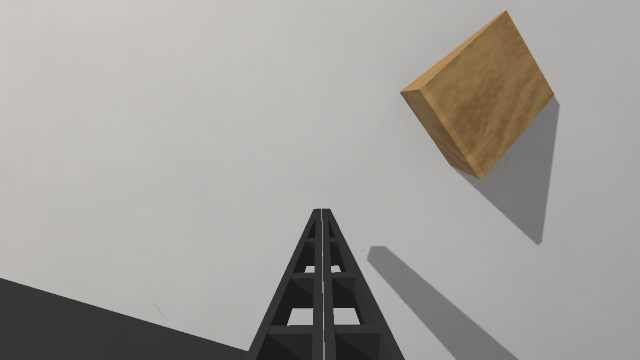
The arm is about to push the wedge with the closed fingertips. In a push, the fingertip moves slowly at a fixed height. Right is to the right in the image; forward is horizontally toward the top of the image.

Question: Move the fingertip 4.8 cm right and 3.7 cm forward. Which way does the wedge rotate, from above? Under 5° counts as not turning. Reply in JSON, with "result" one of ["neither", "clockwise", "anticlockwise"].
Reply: {"result": "neither"}

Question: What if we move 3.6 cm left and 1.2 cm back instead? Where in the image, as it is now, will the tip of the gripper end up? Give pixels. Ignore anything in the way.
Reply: [232, 246]

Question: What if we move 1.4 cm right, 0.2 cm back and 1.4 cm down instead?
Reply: [354, 209]

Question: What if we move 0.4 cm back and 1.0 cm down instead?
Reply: [321, 217]
